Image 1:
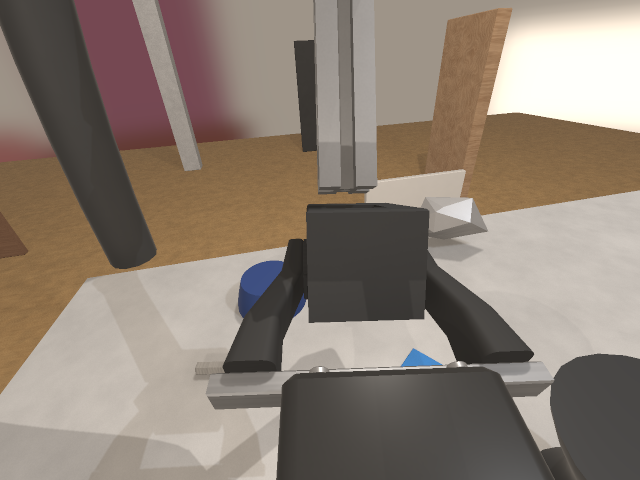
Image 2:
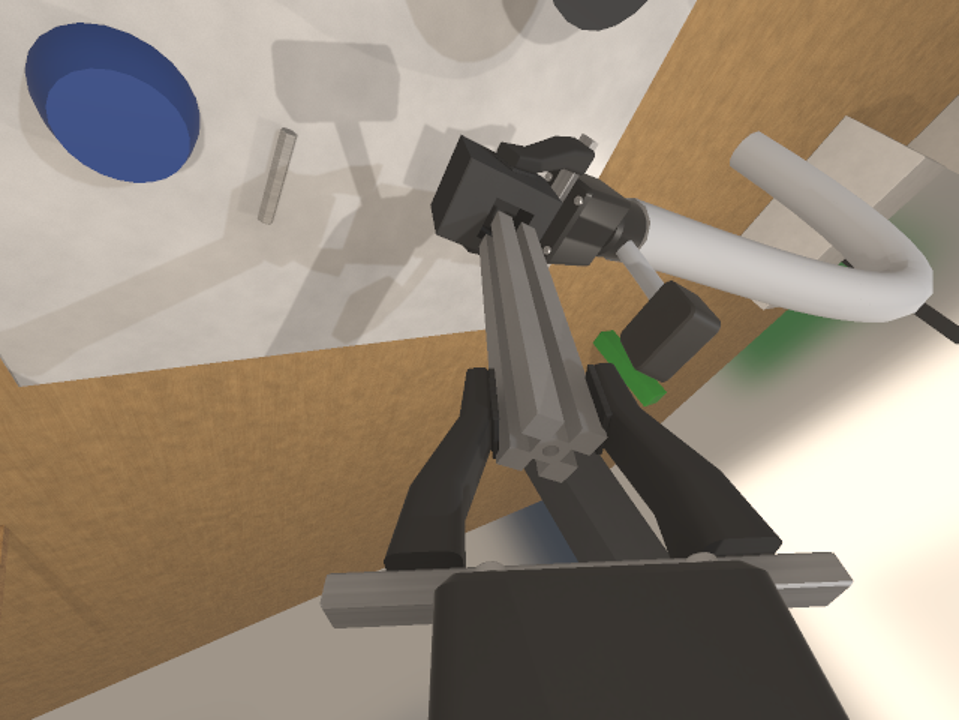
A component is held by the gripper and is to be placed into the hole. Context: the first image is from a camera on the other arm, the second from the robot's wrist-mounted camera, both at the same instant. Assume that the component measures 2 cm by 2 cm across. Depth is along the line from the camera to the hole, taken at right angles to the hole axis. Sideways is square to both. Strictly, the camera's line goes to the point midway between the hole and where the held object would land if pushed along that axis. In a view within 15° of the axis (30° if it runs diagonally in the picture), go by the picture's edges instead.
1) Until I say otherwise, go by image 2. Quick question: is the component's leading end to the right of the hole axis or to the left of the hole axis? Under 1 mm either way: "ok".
left

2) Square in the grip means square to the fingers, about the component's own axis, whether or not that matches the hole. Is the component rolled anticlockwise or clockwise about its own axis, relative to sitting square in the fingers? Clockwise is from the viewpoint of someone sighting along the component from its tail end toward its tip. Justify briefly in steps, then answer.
Across its tip, its midline runs from (488, 229) to (524, 246)
Square in the fingers, that would run from (486, 238) to (526, 237)
So it's rolled about 28° clockwise
Answer: clockwise

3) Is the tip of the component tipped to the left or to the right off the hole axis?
right

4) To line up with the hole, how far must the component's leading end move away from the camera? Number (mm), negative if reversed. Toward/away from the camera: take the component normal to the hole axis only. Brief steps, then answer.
Image 2: tip at (506, 237), hole at (505, 226)
Image 1: tip at (345, 190), hole at (352, 206)
Let g be the gap along the axis, d the offset away from image 2's camera, and s the offset to the right in image 2
s ≈ -1.9 mm
In image 2 it looks 5.2 mm out along the axis: 0.46 g + 0.89 d + 0.01 s = 5.2
In image 1 it looks 6.1 mm out along the axis: 1.0 g - 0.05 d - 0.03 s = 6.1
Solving: g = 6.2 mm, d = 2.7 mm
Answer: -2.7

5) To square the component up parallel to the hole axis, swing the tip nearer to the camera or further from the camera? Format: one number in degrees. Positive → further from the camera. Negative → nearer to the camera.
-6

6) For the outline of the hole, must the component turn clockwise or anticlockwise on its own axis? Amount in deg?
0°
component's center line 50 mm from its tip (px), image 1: (342, 56)
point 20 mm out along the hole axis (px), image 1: (352, 152)
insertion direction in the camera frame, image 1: [0.02, 0.99, 0.17]
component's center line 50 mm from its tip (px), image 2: (517, 288)
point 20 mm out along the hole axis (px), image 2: (514, 244)
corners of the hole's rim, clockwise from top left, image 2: (497, 197), (534, 215), (513, 251), (476, 236)
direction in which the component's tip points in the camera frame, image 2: [-0.03, -0.63, 0.78]
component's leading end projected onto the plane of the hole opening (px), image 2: (504, 232)
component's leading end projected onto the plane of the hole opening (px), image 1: (345, 206)

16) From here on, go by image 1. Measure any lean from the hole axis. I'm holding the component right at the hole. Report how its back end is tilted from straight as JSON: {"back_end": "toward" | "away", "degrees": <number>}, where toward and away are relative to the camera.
{"back_end": "away", "degrees": 8}

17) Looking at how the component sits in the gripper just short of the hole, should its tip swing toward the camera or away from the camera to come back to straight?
Its tip should swing 8° away from the camera.
